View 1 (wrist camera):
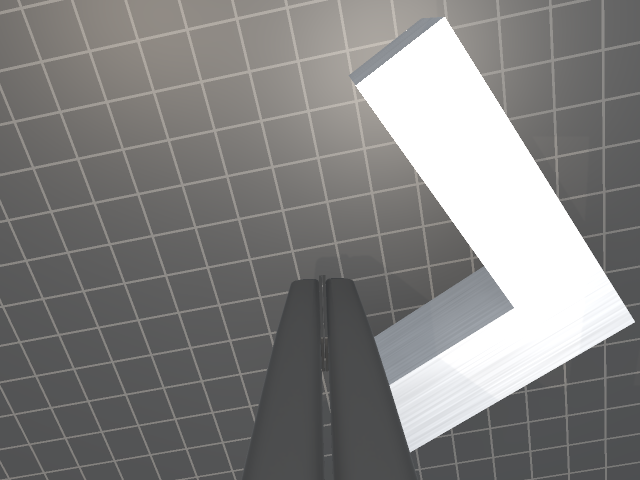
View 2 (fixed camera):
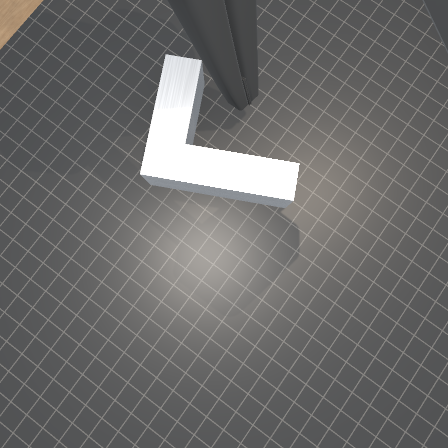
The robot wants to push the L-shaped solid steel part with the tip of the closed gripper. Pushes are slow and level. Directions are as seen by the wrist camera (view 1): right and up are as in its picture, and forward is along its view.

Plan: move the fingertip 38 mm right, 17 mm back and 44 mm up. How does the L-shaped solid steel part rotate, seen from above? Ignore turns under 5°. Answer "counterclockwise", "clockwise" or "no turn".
clockwise
